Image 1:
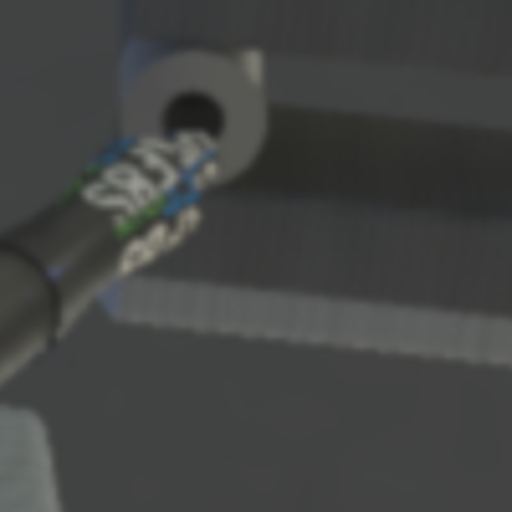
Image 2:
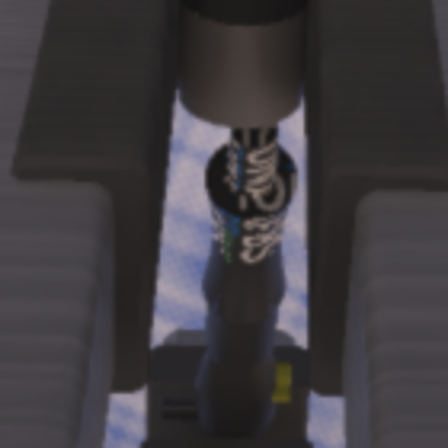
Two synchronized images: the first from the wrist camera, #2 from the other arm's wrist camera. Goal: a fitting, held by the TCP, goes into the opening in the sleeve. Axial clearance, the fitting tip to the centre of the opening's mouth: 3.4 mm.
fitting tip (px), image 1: [191, 156]
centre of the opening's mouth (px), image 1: [193, 120]
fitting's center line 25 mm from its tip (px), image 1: [37, 276]
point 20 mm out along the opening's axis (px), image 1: [199, 235]
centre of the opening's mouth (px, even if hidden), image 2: [240, 92]
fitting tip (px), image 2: [254, 127]
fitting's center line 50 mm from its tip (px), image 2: [238, 365]
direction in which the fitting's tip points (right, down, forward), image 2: [0.10, -0.62, -0.78]
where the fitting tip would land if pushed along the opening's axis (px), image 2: [256, 93]
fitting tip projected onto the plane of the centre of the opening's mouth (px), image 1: [190, 137]
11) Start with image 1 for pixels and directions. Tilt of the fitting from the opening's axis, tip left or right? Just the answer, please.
right
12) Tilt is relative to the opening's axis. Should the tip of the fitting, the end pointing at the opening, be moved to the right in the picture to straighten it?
No
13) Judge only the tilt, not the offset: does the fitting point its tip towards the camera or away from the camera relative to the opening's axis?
away
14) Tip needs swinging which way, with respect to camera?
Toward the camera.
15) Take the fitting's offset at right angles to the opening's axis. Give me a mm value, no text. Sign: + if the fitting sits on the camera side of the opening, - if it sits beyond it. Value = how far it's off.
-1
